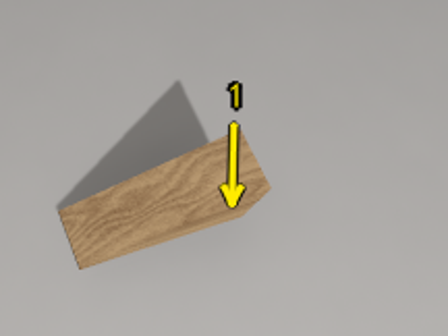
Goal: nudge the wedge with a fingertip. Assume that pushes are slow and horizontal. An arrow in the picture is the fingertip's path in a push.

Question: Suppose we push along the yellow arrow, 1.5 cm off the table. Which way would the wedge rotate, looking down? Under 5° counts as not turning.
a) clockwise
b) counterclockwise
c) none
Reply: a
